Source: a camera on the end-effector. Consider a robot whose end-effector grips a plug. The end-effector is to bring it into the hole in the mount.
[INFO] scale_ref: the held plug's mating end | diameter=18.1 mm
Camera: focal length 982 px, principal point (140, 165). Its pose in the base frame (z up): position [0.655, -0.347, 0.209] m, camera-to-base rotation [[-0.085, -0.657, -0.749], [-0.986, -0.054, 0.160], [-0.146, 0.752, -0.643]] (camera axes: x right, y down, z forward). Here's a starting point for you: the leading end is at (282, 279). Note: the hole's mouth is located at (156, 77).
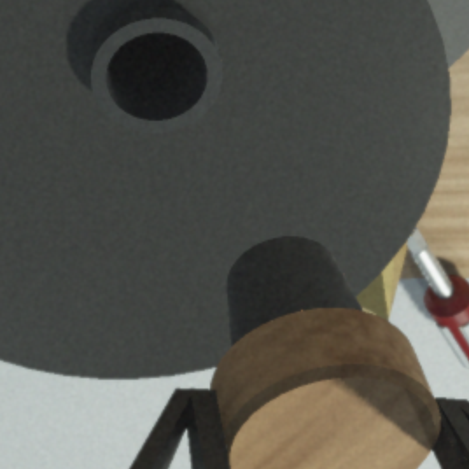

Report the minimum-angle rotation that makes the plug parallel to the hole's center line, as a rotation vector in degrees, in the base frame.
[-3, 0, 1]
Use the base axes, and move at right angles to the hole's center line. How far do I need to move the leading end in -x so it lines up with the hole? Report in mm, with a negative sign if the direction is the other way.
-2.2
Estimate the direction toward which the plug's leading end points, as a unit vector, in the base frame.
[-0.22, 0.24, -0.95]
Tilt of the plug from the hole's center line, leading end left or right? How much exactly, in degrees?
Left, 3 degrees
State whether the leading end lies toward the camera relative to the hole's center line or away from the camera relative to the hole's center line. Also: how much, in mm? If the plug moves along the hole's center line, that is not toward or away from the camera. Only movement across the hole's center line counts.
Away, 3.3 mm
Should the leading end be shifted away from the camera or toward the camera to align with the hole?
Toward
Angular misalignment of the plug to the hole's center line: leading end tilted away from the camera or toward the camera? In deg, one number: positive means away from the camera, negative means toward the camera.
-1
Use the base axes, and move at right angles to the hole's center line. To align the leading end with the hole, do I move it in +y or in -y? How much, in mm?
+y, 14.3 mm
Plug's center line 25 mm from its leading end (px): (325, 425)
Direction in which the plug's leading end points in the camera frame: [-0.08, -0.58, 0.81]
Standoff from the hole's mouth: 53.5 mm
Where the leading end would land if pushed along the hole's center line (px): (237, 80)
